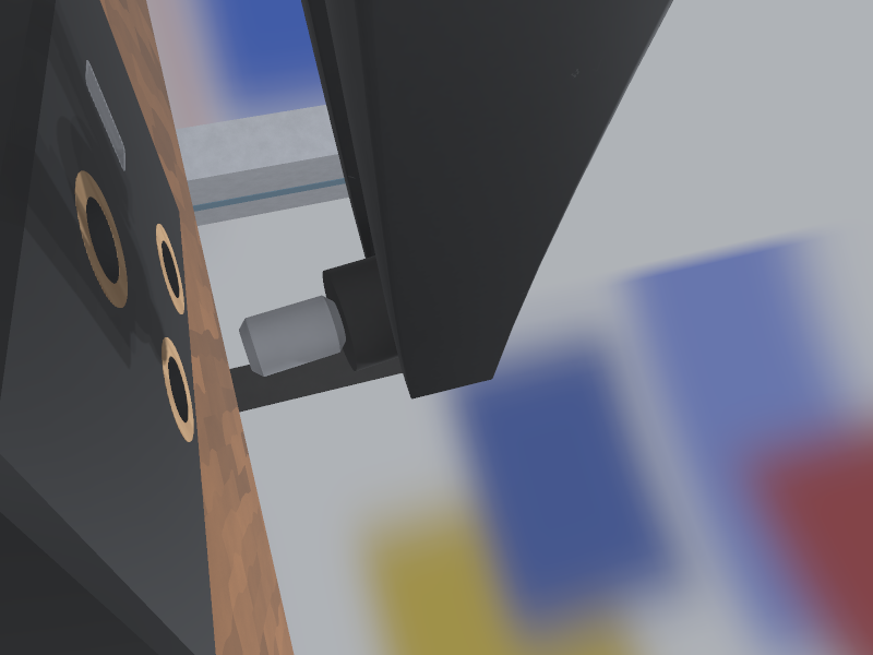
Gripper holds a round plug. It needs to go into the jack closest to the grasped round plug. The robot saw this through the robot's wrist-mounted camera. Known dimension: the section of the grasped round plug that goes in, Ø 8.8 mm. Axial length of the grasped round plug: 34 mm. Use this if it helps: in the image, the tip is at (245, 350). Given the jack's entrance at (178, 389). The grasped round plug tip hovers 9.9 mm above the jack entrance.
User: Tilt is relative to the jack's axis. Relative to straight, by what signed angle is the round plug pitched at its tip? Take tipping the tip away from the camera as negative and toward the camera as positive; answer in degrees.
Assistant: +4°
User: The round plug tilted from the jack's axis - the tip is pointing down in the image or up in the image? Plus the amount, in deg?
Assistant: Down, 5°
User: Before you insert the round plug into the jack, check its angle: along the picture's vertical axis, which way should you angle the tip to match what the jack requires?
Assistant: Up
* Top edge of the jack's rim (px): (170, 356)
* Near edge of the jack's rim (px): (171, 391)
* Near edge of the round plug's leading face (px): (244, 349)
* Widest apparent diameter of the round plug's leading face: 43 px
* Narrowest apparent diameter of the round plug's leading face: 1 px
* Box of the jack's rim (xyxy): [167, 356, 188, 422]
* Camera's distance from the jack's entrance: 10.2 cm
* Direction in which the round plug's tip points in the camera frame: [-0.92, 0.30, -0.25]
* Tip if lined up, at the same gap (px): (250, 372)
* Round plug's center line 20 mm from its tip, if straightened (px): (381, 319)
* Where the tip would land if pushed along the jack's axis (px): (173, 366)
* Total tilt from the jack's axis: 6°
